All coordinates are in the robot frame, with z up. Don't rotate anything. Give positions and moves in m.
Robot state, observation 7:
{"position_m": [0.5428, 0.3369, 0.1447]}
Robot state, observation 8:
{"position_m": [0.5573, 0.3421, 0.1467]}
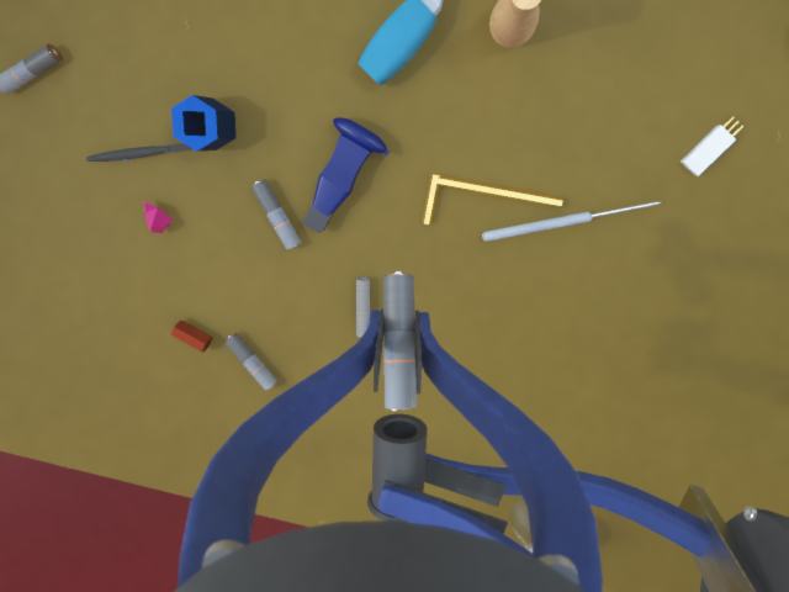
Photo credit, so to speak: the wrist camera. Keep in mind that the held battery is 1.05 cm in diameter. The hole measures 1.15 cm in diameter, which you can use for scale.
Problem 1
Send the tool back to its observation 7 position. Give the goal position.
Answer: [0.5428, 0.3369, 0.1447]
